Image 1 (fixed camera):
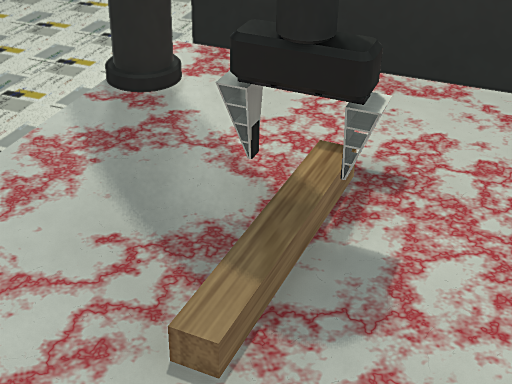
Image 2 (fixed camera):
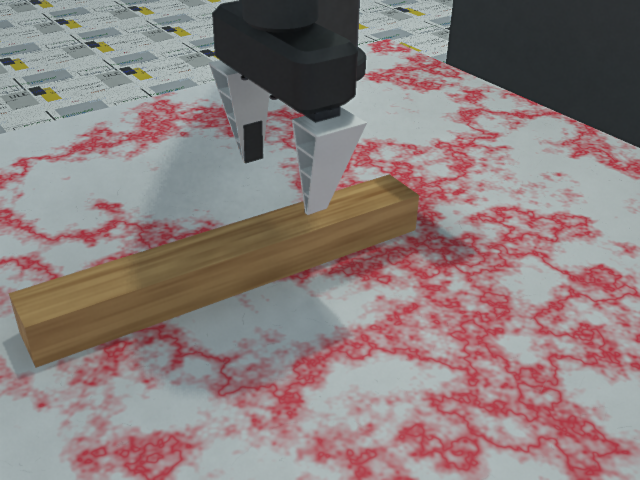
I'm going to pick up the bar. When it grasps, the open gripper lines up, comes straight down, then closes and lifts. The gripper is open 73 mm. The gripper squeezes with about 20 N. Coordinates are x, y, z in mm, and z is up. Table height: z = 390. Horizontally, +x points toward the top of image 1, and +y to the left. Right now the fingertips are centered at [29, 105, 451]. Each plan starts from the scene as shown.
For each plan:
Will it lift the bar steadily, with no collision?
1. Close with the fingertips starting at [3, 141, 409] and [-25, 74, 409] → Yes.
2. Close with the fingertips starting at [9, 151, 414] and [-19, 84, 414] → Yes.
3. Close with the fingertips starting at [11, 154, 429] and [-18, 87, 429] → No.
